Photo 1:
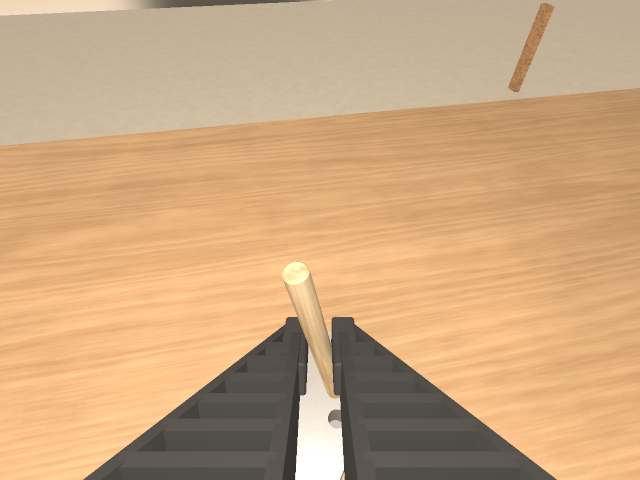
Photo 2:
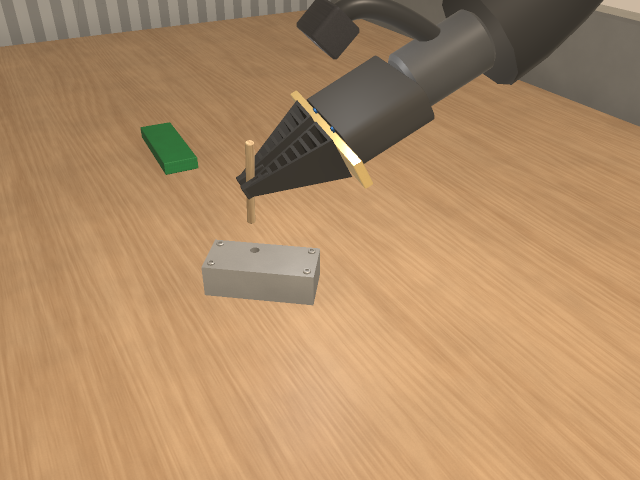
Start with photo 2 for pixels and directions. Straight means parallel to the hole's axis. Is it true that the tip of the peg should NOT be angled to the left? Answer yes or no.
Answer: yes

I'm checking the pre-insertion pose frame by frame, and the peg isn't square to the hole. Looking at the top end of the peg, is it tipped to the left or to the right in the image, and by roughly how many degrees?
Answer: To the right, about 2°

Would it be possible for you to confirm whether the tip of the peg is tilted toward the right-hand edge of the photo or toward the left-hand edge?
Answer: It is tilted toward the left-hand edge.

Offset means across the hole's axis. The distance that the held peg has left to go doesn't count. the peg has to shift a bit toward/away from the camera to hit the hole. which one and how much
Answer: away, 2 mm

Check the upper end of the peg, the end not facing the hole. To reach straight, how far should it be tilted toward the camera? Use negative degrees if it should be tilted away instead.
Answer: -9°

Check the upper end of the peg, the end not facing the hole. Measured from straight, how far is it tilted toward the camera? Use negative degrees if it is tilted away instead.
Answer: 9°

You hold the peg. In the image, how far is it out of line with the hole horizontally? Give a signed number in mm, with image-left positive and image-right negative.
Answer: +1 mm

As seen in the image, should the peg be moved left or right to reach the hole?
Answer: Right

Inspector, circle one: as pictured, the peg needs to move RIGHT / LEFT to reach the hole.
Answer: Right
